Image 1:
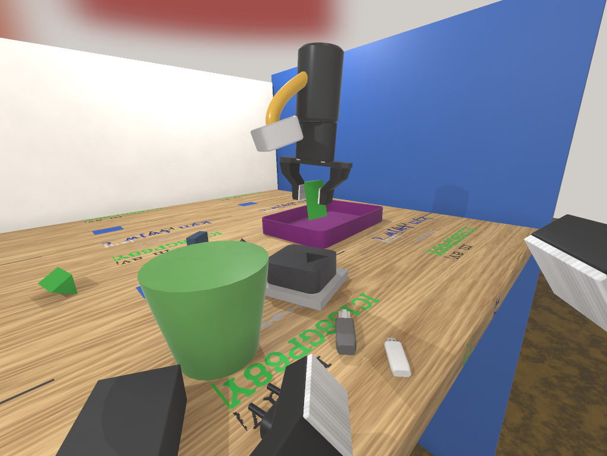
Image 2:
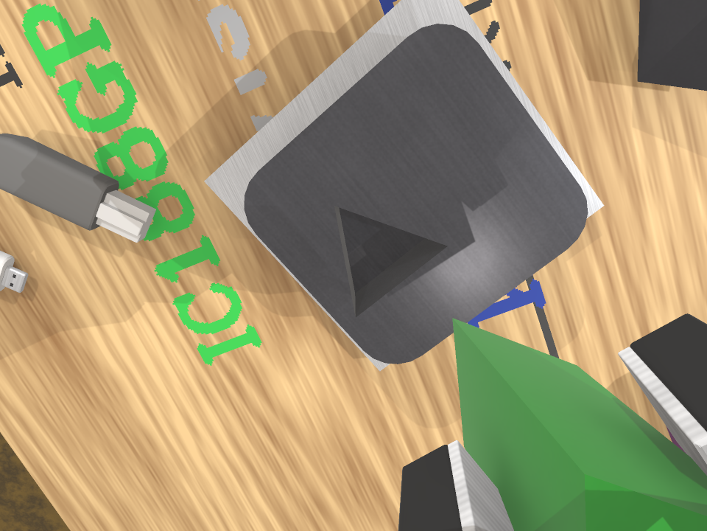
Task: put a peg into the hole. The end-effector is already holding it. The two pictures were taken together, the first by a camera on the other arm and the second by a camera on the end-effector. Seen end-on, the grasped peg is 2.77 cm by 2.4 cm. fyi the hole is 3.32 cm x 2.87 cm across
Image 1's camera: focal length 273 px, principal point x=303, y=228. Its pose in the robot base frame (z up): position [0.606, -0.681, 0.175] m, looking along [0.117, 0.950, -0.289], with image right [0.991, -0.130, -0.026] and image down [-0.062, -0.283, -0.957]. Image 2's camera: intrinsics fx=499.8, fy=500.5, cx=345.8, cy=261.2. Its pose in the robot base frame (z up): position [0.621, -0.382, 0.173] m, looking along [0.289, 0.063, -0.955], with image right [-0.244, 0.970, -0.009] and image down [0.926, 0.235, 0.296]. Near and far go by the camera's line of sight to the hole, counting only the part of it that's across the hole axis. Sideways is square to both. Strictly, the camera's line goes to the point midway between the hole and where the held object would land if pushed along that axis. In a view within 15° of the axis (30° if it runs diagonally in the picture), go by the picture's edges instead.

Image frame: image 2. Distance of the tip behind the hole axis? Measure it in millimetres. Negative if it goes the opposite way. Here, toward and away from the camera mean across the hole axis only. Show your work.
Image 2: tip at x=498, y=378, hole at x=379, y=257
Image 1: tip at x=314, y=217, hole at x=314, y=257
Let g be the gap along the axis, d the offset away from image 2's camera, and s the offset to the right in image 2
s ≈ 15.5 mm
In image 2 it looks 27.4 mm out along the axis: 0.29 g + 0.94 d - 0.18 s = 27.4
In image 1 it looks 51.2 mm out along the axis: 0.92 g + 0.28 d + 0.27 s = 51.2
Solving: g = 45.6 mm, d = 18.0 mm
Answer: 18.0
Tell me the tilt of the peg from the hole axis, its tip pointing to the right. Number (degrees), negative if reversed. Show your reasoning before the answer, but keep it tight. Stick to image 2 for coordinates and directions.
Tip at x=498, y=378
30 mm back along its center line: x=578, y=474
If it were straight, that would be at x=558, y=489
The difference has a component of 23.3 px to the right
At about 7.39 px/mm, that's 23.3 / 7.39 = 3.2 mm
Its tail end leans asin(3.2 / 30) = 6° that way, so its tip points to the left
Answer: -6
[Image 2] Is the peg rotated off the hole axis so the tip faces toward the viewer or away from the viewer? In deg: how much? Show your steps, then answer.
Tip at x=498, y=378
30 mm back along its center line: x=578, y=474
If it were straight, that would be at x=558, y=489
The difference has a component of 7.2 px toward the viewer
At about 5.83 px/mm, that's 7.2 / 5.83 = 1.2 mm
Its tail end leans asin(1.2 / 30) = 2° that way, so its tip points away from the viewer
Answer: away, 2°
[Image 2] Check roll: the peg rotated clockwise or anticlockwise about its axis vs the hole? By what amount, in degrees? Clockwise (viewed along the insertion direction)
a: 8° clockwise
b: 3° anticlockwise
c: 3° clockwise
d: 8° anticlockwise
c
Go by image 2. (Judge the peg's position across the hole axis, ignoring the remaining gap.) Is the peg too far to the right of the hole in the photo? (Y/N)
Y
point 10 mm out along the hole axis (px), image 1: x=314, y=249
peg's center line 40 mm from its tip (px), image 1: x=311, y=186
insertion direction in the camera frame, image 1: [0.03, 0.96, 0.29]
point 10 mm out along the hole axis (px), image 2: x=381, y=269
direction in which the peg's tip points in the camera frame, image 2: [-0.07, -0.22, 0.97]
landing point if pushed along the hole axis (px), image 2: x=453, y=294
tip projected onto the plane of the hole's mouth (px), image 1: x=315, y=250
